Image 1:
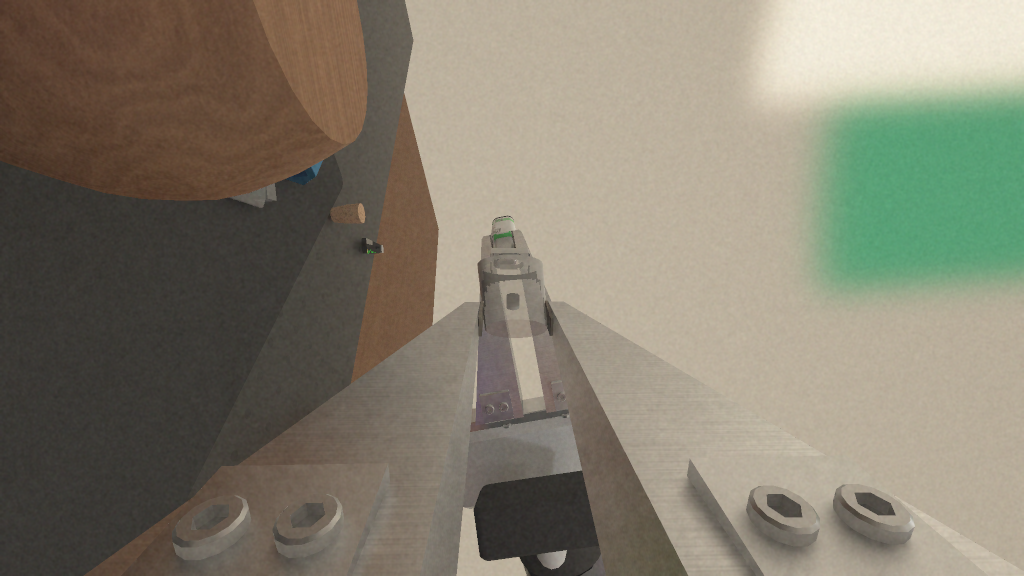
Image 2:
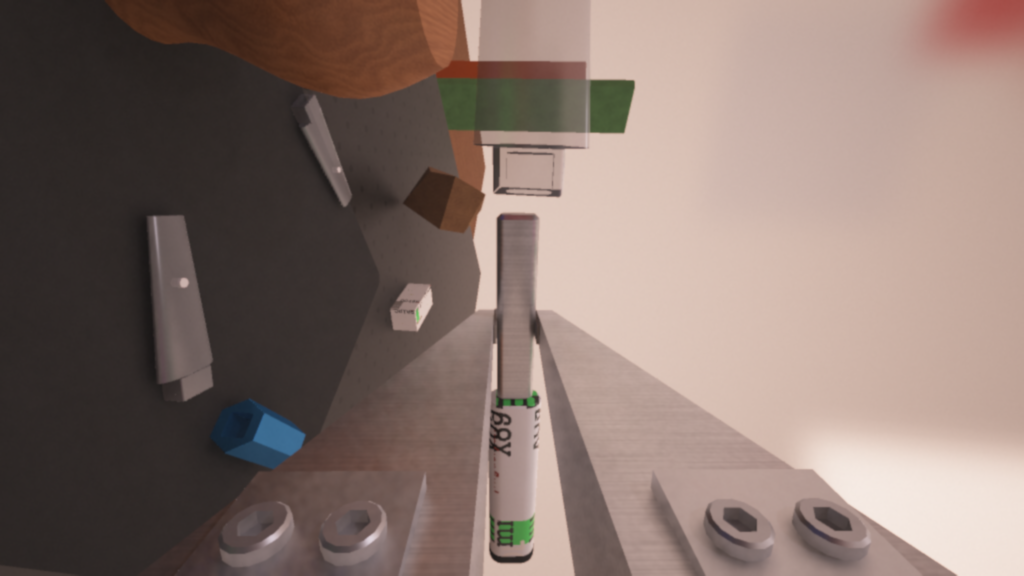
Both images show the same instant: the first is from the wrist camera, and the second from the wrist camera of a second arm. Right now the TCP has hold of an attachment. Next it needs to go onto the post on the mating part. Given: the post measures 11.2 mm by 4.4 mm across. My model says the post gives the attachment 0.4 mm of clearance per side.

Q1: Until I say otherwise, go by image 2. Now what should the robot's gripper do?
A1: Turn the attachment 11 degrees counterclockwise, as seen from its back end. Shift the attachment 0.0026 m left and 0.0029 m to the near side. Then guide it straight on.

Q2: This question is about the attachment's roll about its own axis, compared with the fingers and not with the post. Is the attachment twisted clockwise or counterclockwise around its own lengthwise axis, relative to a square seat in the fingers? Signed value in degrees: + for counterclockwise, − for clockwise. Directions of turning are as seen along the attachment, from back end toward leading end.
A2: 0

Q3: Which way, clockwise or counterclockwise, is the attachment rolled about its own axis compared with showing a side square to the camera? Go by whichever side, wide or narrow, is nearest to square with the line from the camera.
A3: Clockwise
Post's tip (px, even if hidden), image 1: (504, 263)
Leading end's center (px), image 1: (509, 258)
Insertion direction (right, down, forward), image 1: [-0.03, -0.29, 0.96]
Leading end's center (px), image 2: (529, 191)
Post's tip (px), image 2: (518, 213)
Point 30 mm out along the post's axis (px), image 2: (520, 84)
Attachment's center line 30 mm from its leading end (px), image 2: (533, 60)
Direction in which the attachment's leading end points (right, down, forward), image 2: [-0.01, 0.91, 0.41]
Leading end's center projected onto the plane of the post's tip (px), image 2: (528, 211)
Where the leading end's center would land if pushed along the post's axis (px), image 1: (509, 256)
